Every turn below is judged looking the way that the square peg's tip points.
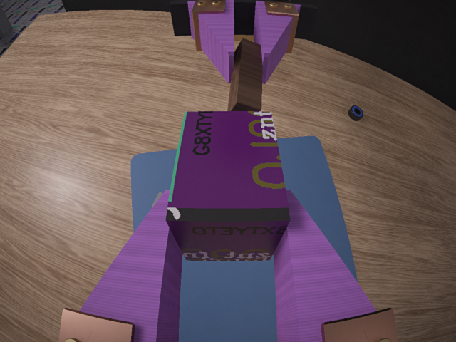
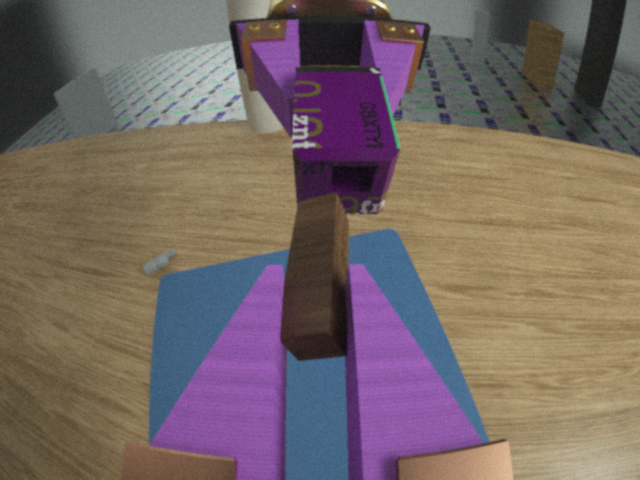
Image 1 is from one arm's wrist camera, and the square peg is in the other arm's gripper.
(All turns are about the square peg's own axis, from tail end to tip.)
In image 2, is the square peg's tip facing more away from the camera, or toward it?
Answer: away
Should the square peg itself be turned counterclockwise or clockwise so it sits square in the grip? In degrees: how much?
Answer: clockwise, 21.0°
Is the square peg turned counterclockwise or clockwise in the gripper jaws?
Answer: counterclockwise
